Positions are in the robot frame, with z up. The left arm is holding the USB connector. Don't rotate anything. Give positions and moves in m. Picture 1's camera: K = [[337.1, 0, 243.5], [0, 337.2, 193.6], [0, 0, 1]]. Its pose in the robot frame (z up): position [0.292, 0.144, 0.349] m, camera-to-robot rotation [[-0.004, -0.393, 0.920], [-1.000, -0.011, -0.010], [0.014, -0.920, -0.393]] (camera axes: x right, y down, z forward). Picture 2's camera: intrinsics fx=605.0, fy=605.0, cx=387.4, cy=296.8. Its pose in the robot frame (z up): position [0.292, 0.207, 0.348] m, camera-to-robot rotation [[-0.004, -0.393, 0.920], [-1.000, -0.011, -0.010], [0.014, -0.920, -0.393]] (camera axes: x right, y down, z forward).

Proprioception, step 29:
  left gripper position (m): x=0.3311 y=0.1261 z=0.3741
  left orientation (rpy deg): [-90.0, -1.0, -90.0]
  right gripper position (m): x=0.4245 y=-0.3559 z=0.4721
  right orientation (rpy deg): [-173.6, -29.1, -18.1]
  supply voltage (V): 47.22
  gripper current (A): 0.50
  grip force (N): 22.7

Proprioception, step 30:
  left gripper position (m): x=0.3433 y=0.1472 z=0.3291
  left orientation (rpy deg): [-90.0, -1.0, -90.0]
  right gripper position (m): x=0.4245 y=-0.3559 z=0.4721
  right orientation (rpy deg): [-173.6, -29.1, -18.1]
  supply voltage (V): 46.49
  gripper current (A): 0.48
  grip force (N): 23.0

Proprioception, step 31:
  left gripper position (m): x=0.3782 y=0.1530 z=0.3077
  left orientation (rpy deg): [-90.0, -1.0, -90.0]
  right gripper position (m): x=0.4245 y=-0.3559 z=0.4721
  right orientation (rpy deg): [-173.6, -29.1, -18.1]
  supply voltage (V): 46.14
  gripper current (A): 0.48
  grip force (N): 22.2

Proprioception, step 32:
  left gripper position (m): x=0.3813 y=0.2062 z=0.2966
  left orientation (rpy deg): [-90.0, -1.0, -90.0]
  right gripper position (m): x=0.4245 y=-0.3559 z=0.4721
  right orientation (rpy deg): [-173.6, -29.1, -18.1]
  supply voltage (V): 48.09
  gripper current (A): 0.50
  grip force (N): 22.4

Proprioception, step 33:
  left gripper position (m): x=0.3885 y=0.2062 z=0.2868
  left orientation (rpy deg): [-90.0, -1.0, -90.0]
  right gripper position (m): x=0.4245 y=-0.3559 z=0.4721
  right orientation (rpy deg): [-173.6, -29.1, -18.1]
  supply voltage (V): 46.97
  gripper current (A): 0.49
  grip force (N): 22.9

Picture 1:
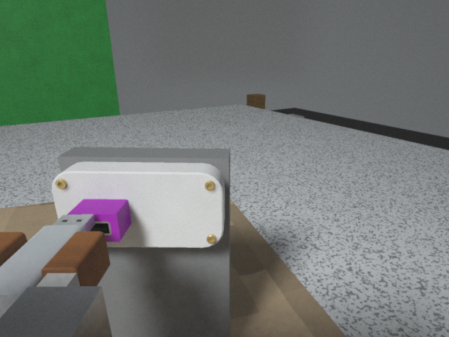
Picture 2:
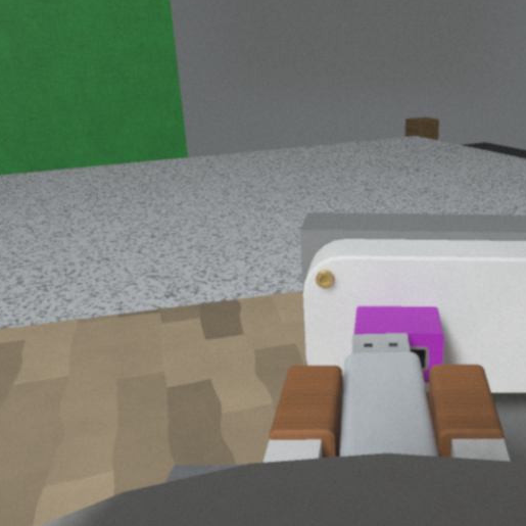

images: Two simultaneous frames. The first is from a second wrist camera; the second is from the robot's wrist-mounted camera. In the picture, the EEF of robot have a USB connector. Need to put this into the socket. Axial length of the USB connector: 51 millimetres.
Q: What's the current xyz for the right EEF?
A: x=0.4245 y=-0.3559 z=0.4721
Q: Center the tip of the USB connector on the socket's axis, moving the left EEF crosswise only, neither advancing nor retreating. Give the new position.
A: x=0.3885 y=0.2020 z=0.2819
